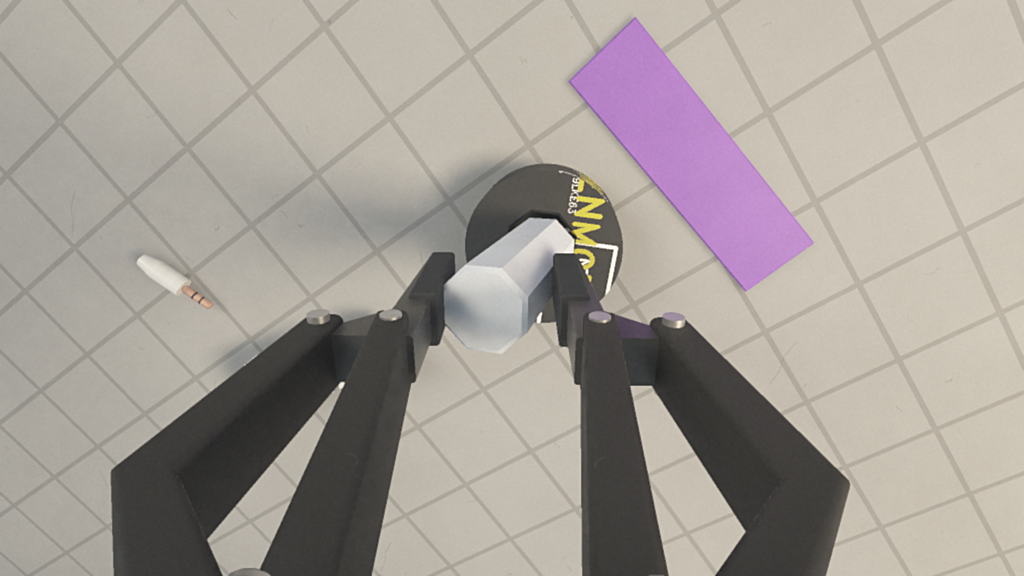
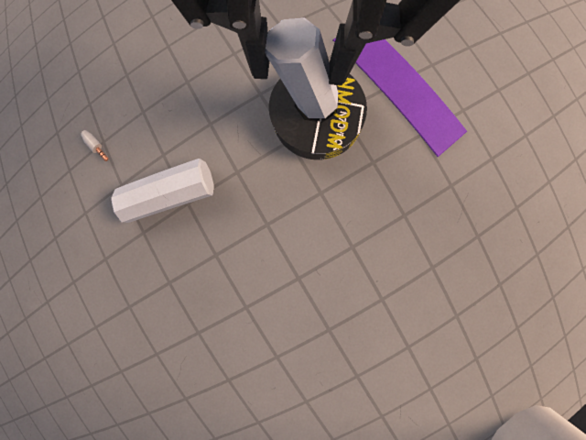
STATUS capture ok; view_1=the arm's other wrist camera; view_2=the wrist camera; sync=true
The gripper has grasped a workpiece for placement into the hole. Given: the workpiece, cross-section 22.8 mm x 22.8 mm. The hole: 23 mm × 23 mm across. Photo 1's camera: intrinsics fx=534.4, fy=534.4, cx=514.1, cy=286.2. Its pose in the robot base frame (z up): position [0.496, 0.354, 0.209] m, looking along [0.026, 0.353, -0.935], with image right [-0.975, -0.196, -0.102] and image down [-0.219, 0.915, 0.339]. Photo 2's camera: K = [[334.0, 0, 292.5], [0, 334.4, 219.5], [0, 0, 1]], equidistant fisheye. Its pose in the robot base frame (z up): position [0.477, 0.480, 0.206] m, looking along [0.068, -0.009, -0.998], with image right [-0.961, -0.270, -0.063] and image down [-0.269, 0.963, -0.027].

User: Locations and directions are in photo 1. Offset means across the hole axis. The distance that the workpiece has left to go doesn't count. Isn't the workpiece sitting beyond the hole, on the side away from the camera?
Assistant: Yes
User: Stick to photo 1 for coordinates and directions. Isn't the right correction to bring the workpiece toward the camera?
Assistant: Yes
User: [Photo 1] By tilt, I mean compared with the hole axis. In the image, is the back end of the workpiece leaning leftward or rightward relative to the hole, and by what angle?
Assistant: Leftward, 11°
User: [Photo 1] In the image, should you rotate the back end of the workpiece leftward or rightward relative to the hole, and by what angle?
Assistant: Rightward, 11°
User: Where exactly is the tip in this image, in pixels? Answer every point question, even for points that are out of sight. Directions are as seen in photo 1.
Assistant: [542, 249]
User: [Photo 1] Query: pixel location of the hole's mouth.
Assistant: [540, 244]
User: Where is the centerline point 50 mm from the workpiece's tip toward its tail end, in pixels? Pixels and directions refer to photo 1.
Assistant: [500, 292]
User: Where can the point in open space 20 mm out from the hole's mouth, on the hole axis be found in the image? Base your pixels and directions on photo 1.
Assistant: [537, 260]
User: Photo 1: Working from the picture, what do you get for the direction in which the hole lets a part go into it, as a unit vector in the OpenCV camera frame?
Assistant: [0.10, -0.34, 0.94]
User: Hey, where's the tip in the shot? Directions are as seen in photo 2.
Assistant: [318, 100]
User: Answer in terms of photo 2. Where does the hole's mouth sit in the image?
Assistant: [316, 101]
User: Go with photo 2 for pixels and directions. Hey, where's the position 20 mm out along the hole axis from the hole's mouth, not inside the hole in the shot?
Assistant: [317, 88]
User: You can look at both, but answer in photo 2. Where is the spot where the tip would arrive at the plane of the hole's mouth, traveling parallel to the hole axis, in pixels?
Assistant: [318, 103]
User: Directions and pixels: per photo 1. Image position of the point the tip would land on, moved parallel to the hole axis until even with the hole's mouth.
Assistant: [543, 246]
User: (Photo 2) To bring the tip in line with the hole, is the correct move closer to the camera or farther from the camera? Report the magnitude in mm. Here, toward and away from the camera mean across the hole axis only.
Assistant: farther, 0.8 mm
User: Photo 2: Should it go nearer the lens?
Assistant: No
